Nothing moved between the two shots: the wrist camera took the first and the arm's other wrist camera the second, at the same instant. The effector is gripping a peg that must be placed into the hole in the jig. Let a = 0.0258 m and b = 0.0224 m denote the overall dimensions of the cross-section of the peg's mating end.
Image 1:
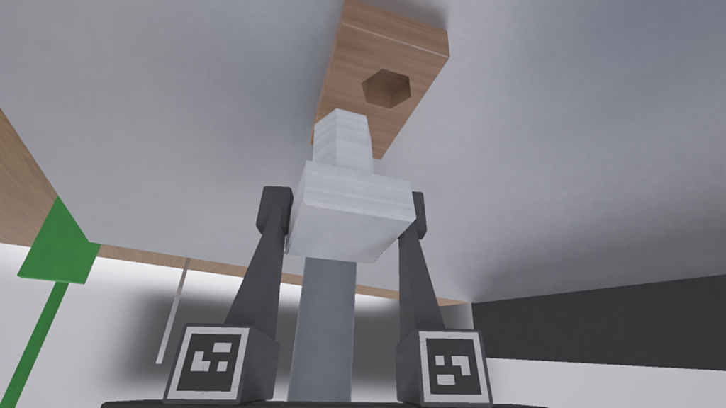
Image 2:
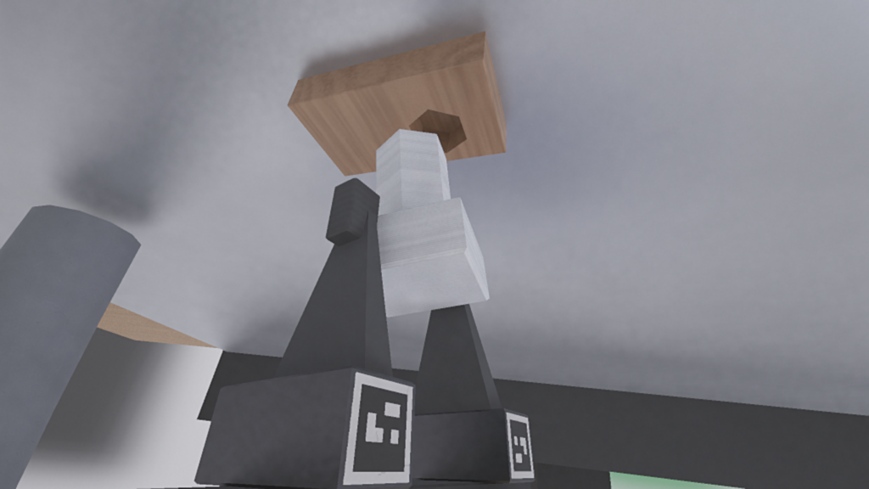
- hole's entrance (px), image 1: [386, 90]
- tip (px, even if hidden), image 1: [343, 129]
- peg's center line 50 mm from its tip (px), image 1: [345, 227]
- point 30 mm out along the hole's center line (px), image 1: [385, 139]
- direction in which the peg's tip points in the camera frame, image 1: [-0.05, -0.83, 0.56]
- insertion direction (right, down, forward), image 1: [0.04, -0.90, 0.42]
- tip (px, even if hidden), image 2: [411, 152]
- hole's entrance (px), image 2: [438, 132]
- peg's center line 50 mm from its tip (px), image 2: [418, 275]
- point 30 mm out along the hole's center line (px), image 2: [430, 185]
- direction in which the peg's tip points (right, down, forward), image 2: [-0.07, -0.86, 0.50]
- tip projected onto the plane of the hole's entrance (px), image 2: [422, 96]
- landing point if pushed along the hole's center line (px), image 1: [347, 79]
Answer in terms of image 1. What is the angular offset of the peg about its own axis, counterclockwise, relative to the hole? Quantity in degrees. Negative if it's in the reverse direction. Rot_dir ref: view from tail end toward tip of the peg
-3
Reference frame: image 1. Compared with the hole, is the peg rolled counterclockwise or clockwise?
clockwise
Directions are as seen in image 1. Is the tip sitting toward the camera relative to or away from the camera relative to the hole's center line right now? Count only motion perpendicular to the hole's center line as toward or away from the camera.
toward
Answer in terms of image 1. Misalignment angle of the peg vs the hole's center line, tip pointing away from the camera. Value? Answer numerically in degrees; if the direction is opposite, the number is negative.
9
